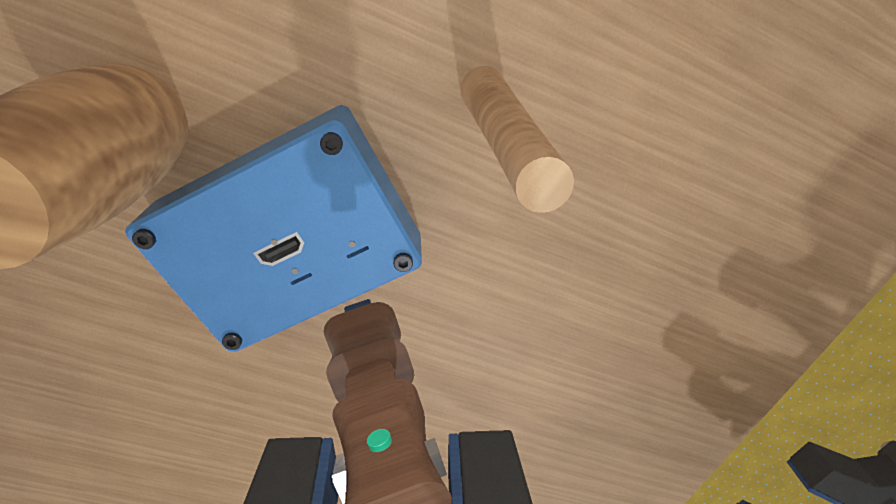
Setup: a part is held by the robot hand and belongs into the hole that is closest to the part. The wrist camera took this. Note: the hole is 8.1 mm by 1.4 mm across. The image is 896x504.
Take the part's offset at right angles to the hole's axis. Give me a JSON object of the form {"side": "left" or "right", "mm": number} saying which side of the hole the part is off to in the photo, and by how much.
{"side": "right", "mm": 2}

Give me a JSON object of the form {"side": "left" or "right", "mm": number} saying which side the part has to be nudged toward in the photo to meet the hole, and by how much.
{"side": "left", "mm": 2}

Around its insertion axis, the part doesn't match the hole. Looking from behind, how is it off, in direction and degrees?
Clockwise by 13°

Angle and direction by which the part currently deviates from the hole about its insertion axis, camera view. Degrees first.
13° clockwise

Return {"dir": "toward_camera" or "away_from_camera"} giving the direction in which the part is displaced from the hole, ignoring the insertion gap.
{"dir": "away_from_camera"}

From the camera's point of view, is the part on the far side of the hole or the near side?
The far side

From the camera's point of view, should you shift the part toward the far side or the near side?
The near side

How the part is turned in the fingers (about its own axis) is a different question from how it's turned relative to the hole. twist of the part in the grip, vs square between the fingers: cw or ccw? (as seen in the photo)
ccw

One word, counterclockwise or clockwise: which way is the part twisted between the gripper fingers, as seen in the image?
counterclockwise

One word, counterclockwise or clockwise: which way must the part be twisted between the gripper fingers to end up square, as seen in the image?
clockwise

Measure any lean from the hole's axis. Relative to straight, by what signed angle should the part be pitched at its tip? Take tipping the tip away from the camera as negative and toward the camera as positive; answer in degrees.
+8°

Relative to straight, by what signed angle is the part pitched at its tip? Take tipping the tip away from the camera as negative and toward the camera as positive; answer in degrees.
-8°

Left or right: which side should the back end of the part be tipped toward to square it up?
Left

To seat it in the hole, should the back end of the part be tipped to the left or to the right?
left

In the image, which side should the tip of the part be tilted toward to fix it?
Right
